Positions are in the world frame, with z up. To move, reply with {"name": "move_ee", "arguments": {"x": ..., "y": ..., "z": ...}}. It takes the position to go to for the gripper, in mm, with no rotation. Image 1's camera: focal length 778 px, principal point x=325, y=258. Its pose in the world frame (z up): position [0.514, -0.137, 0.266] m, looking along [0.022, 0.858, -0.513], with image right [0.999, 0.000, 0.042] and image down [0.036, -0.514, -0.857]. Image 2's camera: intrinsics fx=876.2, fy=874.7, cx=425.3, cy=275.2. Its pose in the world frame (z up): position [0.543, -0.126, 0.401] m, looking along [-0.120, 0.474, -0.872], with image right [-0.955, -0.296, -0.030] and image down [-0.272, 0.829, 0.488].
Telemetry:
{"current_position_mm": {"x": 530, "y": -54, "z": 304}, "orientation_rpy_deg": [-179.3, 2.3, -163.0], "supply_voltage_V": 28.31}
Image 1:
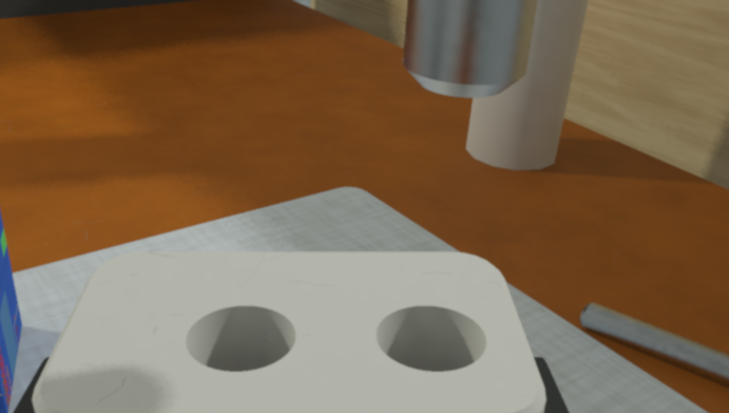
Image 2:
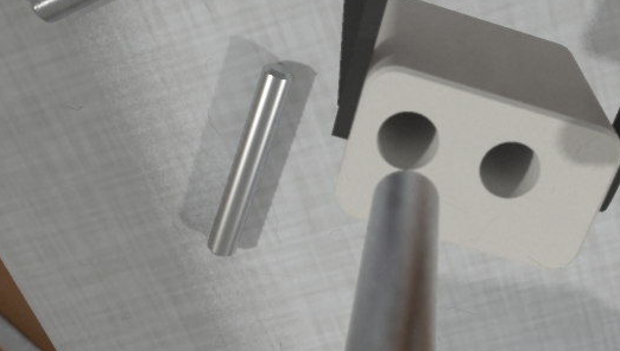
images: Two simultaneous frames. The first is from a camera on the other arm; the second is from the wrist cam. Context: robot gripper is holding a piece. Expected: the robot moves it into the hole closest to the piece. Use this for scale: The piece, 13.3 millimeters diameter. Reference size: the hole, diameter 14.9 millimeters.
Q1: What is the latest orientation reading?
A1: [-179.3, 2.3, -163.0]
